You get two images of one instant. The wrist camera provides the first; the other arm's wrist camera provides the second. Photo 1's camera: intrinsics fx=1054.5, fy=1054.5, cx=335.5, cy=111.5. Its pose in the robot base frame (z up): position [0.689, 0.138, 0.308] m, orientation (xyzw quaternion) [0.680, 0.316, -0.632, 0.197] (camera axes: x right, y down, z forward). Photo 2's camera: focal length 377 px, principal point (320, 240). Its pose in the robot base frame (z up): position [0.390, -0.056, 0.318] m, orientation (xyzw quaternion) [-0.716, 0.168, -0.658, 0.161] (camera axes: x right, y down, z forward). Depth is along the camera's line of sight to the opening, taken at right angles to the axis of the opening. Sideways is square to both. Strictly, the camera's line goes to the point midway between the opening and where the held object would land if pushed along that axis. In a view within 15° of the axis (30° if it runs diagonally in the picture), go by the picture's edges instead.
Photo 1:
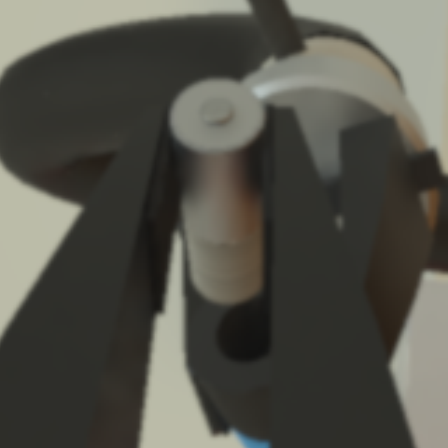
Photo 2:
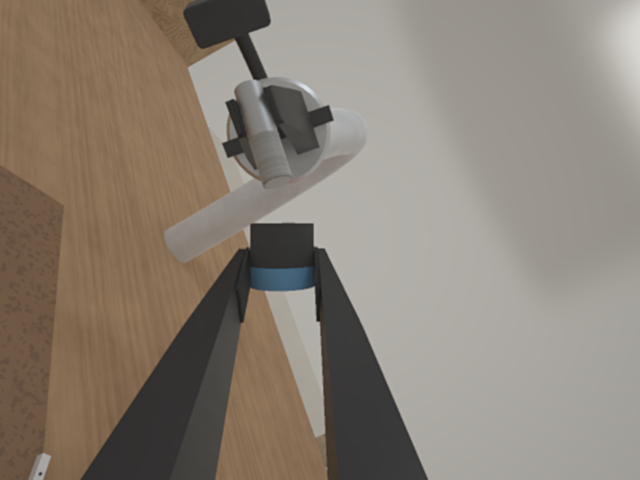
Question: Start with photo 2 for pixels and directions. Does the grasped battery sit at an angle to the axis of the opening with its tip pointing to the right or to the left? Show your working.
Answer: Tip at (278, 182)
50 mm back along its center line: (248, 89)
If it were straight, that would be at (277, 72)
The difference has a component of 30.0 px to the left
At about 2.15 px/mm, that's 30.0 / 2.15 = 14.0 mm
Its back end leans asin(14.0 / 50) = 16° that way, so its tip points to the right
=> right
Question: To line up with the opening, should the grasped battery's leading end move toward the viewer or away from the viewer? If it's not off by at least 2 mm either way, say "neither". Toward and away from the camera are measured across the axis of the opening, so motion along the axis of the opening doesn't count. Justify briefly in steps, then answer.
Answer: Photo 2: tip at (278, 182), opening at (282, 223)
Photo 1: tip at (229, 270), opening at (253, 327)
Let g be the gap along the axis, d the offset away from photo 2's camera, and s the offset to the right in photo 2
s ≈ -1.7 mm
In photo 2 it looks 18.6 mm out along the axis: 1.0 g - 0.02 d = 18.6
In photo 1 it looks 11.5 mm out along the axis: 0.65 g - 0.72 d + 0.22 s = 11.5
Solving: g = 18.6 mm, d = 0.3 mm
=> neither
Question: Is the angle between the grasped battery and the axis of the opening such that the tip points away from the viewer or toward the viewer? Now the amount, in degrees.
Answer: 14° toward
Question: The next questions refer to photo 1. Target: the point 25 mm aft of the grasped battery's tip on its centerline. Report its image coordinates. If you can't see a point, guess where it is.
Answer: (224, 201)
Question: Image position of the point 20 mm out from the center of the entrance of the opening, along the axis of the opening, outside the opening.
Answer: (218, 267)
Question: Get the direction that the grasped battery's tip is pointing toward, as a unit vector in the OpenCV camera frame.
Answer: [-0.04, 0.60, 0.80]
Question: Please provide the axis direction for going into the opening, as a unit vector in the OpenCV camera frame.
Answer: [0.28, 0.70, 0.65]
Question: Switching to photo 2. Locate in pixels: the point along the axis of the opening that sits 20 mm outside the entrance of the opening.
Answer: (281, 179)
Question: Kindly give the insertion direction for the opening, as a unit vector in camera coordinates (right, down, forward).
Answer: [0.01, 1.00, 0.03]
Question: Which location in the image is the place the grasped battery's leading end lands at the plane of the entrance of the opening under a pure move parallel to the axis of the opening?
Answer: (278, 223)
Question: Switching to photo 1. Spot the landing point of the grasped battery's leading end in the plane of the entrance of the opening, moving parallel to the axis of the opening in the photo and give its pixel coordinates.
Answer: (261, 326)
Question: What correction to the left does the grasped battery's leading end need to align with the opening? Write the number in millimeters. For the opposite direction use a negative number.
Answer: 1.6
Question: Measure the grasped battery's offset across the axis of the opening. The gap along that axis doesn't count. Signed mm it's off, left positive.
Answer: -1.6 mm
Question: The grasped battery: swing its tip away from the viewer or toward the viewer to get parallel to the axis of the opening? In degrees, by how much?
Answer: 18° toward
